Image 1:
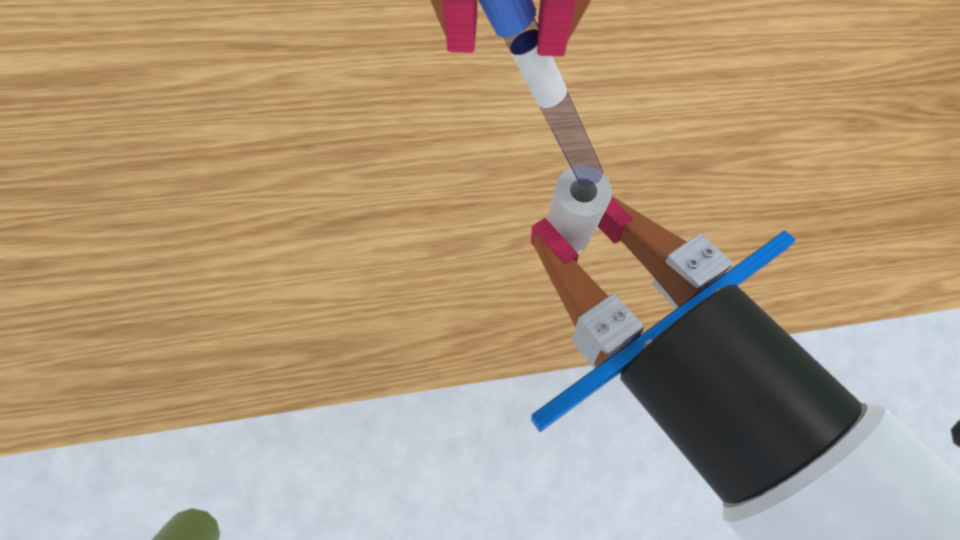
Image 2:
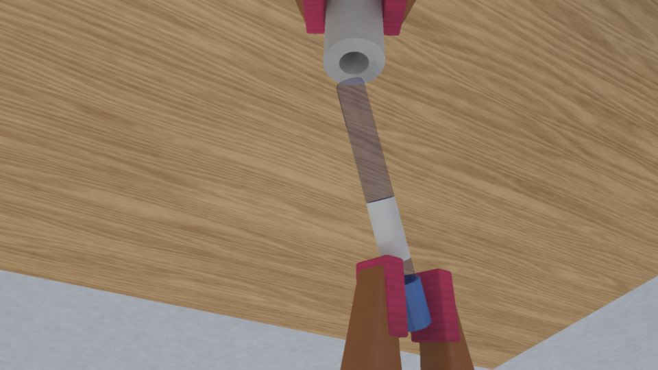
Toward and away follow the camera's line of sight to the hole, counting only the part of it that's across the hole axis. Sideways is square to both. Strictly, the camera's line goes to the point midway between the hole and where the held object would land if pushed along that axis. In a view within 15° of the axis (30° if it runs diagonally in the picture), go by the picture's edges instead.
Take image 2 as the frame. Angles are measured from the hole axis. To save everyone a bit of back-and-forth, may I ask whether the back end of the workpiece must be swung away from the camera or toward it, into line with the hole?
Toward

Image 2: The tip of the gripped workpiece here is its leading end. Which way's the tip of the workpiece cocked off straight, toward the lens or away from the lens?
Toward

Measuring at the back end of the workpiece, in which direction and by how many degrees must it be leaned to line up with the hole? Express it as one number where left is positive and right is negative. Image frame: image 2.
+15°

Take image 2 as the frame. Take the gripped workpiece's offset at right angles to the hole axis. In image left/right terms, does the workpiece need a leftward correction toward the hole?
No

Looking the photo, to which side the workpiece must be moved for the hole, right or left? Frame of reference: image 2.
Right

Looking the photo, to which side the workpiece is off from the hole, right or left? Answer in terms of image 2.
Left
